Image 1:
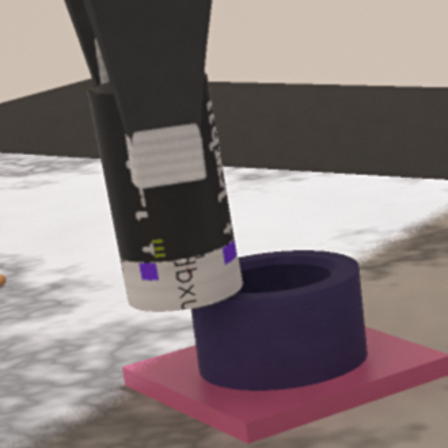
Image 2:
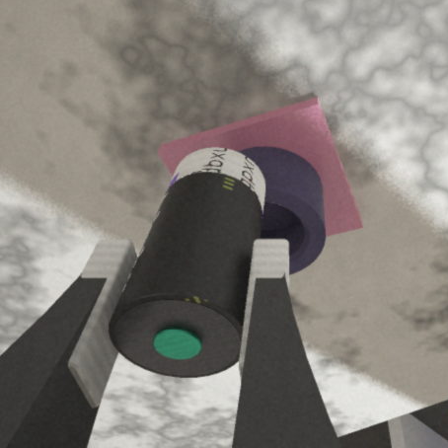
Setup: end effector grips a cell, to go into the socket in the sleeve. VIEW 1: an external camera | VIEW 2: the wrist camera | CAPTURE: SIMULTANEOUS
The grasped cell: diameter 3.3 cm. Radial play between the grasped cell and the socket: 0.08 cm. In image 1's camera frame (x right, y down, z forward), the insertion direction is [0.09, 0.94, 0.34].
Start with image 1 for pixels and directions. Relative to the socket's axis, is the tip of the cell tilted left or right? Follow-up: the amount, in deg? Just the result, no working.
2° right

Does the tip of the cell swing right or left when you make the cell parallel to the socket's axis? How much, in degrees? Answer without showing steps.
2° left

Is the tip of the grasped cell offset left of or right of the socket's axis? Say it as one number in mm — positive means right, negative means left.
-26

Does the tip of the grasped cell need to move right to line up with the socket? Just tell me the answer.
yes

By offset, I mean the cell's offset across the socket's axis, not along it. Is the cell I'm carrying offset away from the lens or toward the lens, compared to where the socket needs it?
It's offset toward the lens.
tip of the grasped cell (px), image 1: (185, 293)
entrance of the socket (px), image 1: (273, 273)
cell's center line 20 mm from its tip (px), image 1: (173, 226)
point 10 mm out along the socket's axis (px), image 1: (269, 241)
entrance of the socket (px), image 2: (262, 237)
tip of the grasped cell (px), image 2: (220, 185)
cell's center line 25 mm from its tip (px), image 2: (207, 234)
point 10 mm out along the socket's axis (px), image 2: (260, 256)
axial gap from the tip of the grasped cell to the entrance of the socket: 2 mm
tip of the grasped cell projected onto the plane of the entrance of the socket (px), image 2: (221, 181)
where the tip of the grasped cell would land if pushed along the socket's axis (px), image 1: (186, 301)
